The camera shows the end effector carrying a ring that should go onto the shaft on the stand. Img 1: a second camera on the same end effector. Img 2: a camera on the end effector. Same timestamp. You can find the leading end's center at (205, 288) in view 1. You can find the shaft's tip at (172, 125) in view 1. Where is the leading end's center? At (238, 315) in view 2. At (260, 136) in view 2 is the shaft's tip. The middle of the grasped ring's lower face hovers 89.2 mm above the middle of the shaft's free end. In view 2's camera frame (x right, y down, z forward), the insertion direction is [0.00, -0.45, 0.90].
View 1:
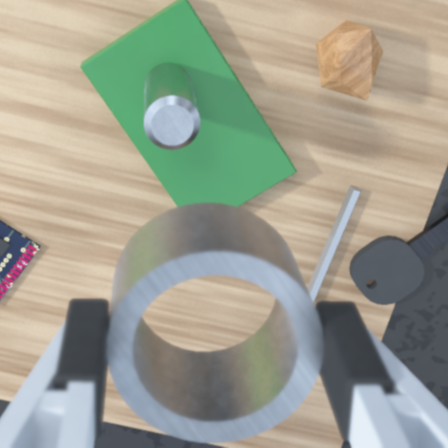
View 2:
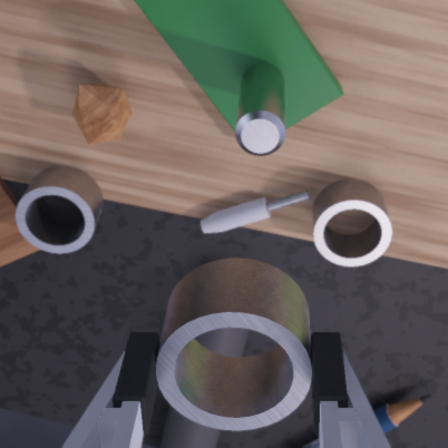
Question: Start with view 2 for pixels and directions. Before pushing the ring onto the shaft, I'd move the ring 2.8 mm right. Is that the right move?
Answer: Yes. It's already straight, so go ahead.
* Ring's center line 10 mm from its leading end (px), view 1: (210, 321)
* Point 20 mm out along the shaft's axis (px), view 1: (174, 148)
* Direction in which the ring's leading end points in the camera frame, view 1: [0.01, -0.25, 0.97]
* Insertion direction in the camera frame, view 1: [0.01, -0.27, 0.96]
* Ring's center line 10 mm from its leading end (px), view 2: (235, 347)
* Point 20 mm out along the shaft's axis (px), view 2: (258, 165)
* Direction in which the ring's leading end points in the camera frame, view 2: [0.00, -0.46, 0.89]
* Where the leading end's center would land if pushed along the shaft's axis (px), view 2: (251, 135)
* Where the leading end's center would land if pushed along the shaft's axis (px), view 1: (182, 125)

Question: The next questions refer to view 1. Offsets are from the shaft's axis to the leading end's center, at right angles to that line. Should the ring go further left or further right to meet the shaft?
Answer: left

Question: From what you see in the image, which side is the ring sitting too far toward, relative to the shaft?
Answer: The right
